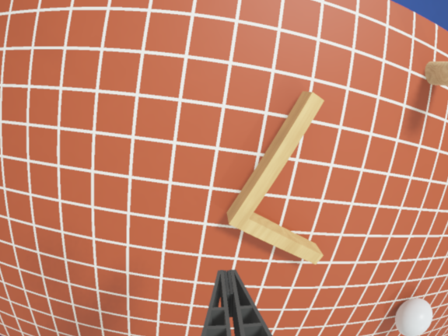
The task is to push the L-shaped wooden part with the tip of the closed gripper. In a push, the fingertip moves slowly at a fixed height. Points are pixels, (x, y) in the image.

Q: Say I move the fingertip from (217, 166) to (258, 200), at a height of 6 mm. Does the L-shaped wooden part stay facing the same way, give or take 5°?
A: No.
